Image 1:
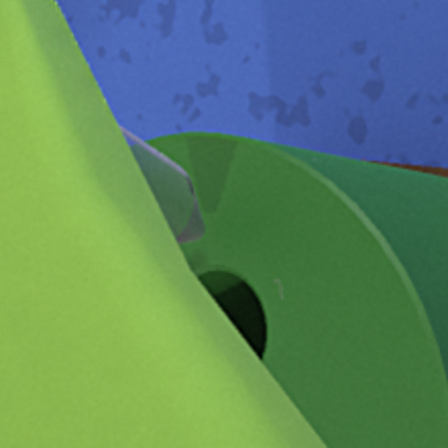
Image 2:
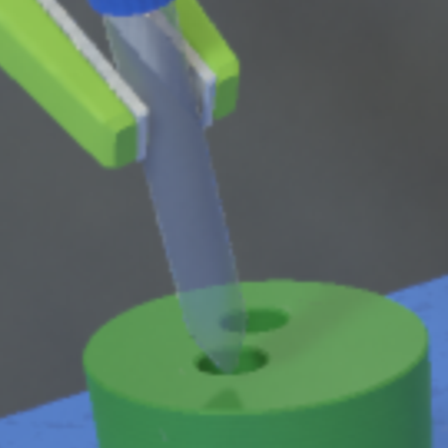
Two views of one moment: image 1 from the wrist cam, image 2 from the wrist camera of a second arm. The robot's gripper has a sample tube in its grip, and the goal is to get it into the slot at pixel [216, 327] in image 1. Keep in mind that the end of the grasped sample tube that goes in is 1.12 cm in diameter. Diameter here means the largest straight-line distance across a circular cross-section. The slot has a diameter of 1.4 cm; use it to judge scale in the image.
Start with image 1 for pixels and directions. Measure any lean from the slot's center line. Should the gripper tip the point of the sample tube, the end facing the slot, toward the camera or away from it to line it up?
Toward the camera
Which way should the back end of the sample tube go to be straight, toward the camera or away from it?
Away from the camera, by 4°.
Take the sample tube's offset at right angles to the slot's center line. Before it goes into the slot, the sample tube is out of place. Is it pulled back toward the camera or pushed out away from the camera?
Pushed out
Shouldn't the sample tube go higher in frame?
No
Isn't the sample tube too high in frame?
Yes
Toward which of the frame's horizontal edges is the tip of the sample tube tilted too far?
Toward the bottom edge
